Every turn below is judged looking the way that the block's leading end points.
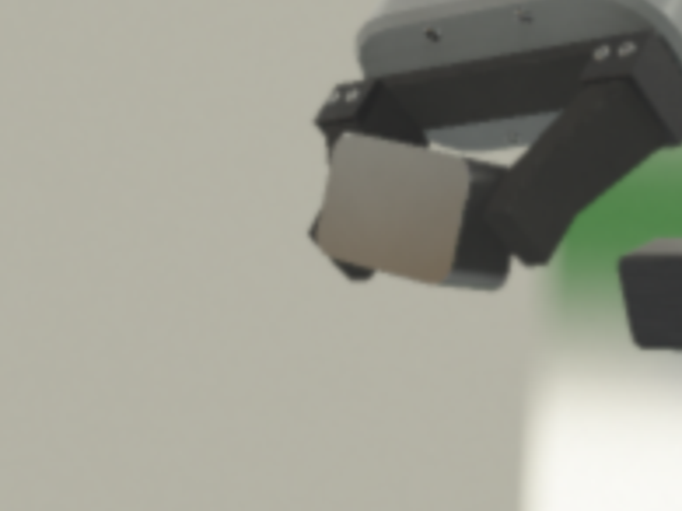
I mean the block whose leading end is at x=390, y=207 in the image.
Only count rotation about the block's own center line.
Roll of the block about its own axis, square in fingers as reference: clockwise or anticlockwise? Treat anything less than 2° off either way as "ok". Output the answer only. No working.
anticlockwise
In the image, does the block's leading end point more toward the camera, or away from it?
toward
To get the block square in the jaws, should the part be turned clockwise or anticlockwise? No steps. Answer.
clockwise
